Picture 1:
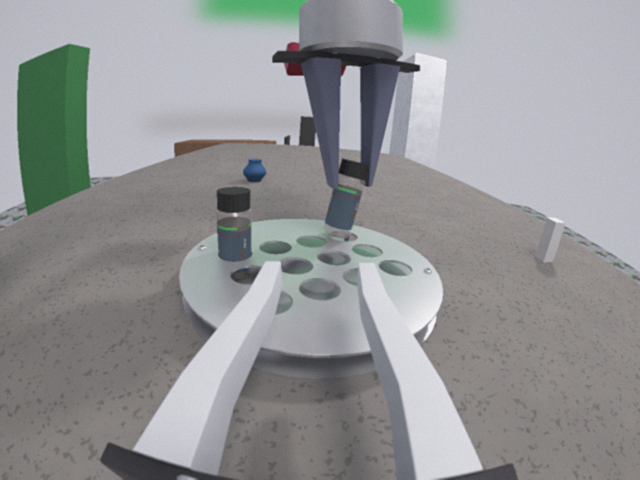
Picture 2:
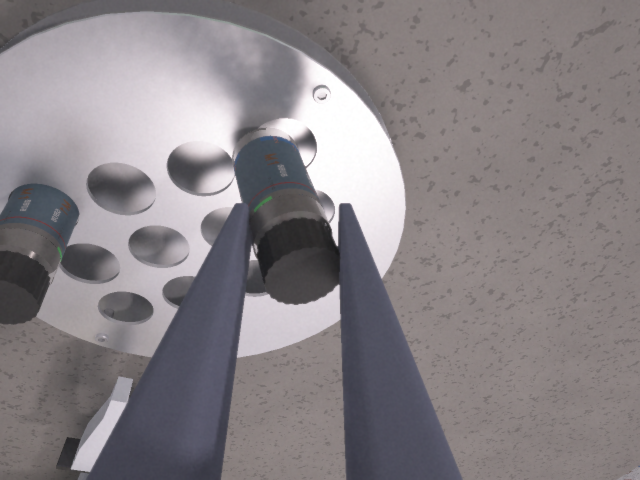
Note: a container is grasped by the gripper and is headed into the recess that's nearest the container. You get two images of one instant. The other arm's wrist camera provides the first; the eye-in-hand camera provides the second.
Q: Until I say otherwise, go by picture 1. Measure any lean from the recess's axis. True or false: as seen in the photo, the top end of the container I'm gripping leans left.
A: False
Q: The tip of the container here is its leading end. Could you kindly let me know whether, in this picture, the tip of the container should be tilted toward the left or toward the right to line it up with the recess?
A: The tip should be tilted toward the right.
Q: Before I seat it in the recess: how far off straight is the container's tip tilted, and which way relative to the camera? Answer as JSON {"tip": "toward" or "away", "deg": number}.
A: {"tip": "toward", "deg": 4}
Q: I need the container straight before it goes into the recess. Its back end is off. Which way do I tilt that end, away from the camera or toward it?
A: Toward the camera.
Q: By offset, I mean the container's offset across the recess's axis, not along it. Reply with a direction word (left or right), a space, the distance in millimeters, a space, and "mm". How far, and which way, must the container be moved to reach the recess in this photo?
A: right 6.4 mm
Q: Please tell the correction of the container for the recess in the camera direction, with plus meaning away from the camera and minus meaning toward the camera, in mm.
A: +2.8 mm
